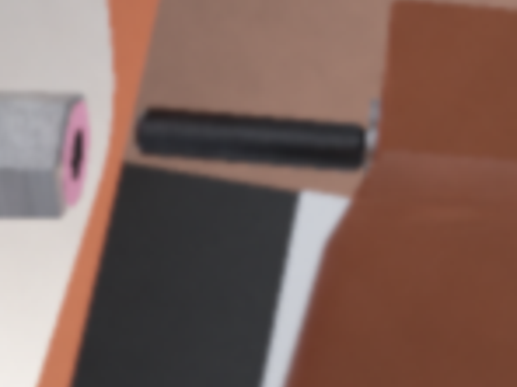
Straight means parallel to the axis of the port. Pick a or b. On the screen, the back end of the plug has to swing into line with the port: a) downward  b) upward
b

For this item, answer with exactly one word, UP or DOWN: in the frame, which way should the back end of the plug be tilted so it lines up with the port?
UP

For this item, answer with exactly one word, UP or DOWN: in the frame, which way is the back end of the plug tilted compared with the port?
DOWN

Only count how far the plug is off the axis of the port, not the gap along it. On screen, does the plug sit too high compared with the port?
Yes

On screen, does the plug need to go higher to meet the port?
No
